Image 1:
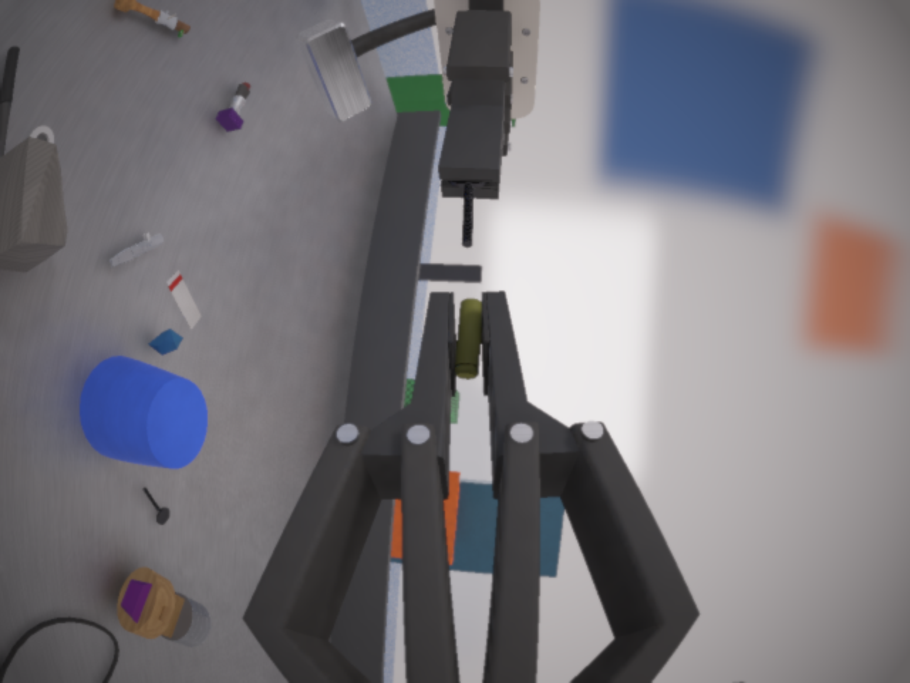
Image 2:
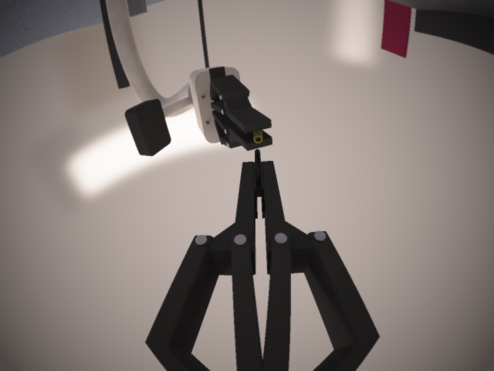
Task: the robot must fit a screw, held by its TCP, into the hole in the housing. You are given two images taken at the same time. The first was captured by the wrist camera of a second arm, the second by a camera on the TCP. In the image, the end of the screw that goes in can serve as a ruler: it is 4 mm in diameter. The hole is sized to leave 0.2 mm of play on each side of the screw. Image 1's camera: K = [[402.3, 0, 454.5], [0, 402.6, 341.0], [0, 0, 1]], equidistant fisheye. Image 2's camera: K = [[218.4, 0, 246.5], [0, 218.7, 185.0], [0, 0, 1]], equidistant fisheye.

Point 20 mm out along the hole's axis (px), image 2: (258, 153)
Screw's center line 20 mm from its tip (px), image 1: (468, 202)
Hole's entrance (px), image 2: (258, 139)
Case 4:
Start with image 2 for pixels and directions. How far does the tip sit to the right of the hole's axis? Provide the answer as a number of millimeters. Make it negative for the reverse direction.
-1
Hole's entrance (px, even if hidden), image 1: (471, 303)
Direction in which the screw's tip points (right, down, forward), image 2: [0.02, -0.62, 0.78]
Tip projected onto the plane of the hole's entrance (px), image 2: (256, 136)
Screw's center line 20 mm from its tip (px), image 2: (258, 167)
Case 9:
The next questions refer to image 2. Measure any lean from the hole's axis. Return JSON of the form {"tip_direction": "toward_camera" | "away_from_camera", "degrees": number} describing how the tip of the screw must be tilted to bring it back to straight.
{"tip_direction": "toward_camera", "degrees": 2}
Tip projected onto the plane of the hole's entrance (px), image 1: (462, 301)
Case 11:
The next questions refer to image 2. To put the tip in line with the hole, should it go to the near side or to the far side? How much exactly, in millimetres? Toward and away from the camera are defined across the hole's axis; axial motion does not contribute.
3 mm to the far side
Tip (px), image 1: (467, 244)
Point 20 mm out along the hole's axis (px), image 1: (475, 252)
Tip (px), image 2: (257, 151)
